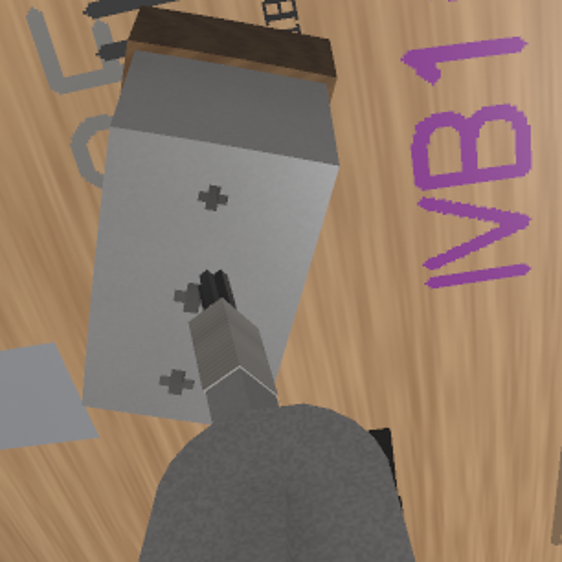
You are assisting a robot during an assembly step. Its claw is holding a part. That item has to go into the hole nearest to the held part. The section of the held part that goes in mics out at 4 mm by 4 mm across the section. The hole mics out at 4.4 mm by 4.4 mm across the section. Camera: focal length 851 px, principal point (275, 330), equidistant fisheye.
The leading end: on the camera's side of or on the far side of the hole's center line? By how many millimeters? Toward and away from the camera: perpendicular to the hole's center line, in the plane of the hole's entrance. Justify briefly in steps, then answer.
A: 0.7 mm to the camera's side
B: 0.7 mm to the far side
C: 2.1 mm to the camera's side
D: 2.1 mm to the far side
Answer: Leading end at (212, 280), hole at (213, 198)
Gap along the axis ≈ 18.8 mm
Pushed straight in, it lands at (217, 202)
Its miss has a component of 4.0 px away from the camera
Scale that way ≈ 5.73 px/mm
Offset = 4.0 / 5.73 = 0.7 mm
=> B
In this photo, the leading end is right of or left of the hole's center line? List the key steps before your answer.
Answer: Leading end at (212, 280), hole at (213, 198)
Gap along the axis ≈ 18.8 mm
Pushed straight in, it lands at (217, 202)
Its miss has a component of 5.3 px right
Scale that way ≈ 6.79 px/mm
Offset = 5.3 / 6.79 = 0.8 mm
=> right
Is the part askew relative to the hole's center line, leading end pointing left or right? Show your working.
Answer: Leading end at (212, 280)
20 mm back along its center line: (240, 390)
If it were straight, that would be at (205, 388)
The difference has a component of 35.1 px right
At about 8.9 px/mm, that's 35.1 / 8.9 = 3.9 mm
Its tail end leans asin(3.9 / 20) = 11° that way, so its leading end points left
=> left
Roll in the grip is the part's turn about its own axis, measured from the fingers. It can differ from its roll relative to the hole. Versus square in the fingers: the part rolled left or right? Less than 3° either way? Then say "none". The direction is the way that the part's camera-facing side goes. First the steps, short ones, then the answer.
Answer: Across its leading end, its midline runs from (200, 288) to (224, 271)
Square in the fingers, that would run from (197, 284) to (227, 275)
So it's rolled about 25° left
=> left
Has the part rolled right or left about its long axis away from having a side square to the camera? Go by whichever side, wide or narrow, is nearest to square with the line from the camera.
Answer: left
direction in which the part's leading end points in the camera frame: [-0.21, -0.66, 0.72]
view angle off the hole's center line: 32°
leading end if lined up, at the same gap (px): (206, 275)
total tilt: 11°
